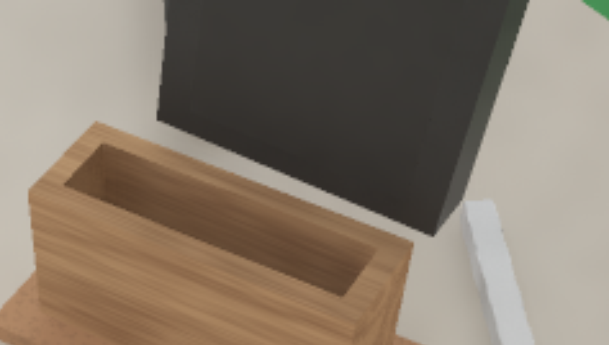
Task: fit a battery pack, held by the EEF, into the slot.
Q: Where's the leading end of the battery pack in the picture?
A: (306, 160)
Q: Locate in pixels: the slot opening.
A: (216, 216)
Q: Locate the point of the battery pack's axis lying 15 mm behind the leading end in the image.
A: (321, 89)
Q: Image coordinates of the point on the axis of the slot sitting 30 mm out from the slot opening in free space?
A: (223, 76)
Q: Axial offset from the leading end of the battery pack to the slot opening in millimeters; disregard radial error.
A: 2.3 mm
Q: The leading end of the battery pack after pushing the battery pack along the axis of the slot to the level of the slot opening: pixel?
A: (305, 170)
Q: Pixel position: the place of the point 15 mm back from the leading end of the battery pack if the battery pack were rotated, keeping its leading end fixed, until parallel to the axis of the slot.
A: (314, 92)
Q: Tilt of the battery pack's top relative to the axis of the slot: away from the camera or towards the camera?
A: away
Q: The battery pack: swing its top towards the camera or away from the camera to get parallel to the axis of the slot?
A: towards
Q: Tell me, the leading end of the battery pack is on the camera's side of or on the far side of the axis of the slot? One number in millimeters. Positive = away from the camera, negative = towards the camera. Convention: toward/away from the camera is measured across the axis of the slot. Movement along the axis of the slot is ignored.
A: +14.5
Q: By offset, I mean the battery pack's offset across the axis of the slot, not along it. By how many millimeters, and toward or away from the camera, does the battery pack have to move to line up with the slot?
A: 14.5 mm toward the camera.
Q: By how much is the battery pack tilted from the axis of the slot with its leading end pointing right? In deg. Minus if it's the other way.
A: -5
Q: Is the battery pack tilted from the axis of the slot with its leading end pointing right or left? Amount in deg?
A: 5 degrees left
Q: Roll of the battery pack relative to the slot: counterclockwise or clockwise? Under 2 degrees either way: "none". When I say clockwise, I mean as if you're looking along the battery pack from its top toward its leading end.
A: none
